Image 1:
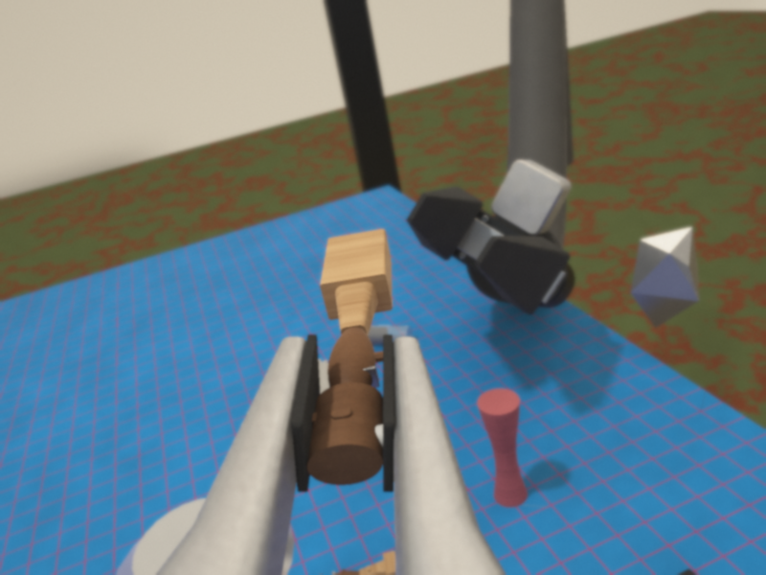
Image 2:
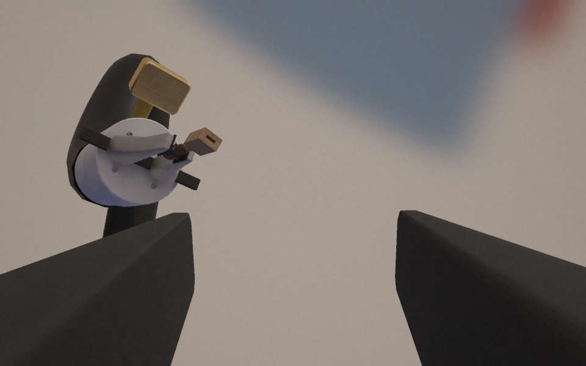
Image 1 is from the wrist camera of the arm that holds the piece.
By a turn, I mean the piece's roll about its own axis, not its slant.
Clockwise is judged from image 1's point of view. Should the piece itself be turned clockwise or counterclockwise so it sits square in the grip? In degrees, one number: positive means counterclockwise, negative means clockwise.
-10.6
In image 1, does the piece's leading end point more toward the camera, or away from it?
Away
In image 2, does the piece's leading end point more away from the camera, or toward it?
Toward
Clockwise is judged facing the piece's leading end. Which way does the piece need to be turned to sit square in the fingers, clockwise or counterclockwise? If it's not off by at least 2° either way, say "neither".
Counterclockwise
